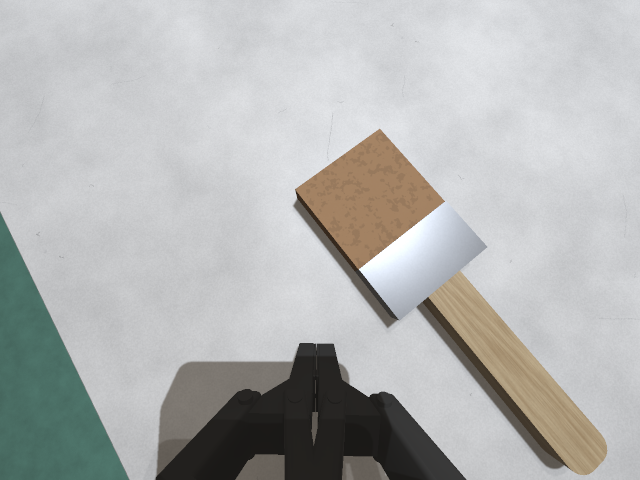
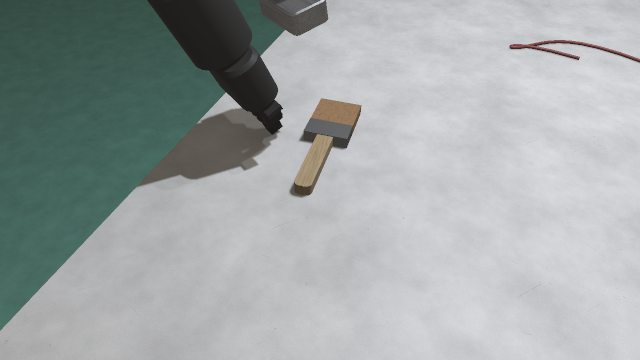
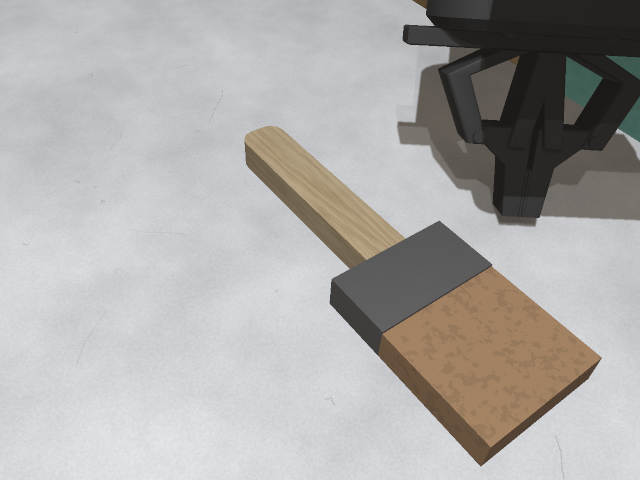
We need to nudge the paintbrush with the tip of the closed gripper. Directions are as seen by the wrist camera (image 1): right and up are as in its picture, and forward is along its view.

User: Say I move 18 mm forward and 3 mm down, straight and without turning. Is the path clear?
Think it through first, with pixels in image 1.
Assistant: Path of the gripper's tip: (316, 359) to (316, 349)
Height above the table: 4 mm to -15 mm
After 1 mm, a finger hits the table at (319, 374).
Answer: No
